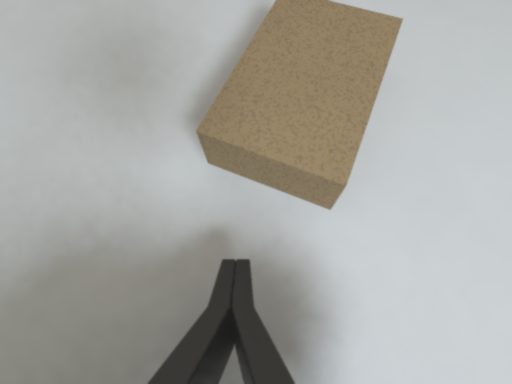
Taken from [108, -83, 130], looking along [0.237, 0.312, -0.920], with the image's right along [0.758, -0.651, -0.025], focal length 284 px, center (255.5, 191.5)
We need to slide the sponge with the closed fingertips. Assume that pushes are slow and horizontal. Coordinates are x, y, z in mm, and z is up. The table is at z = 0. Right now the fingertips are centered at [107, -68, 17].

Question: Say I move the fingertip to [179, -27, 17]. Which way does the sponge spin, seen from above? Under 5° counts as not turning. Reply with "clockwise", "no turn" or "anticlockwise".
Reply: no turn
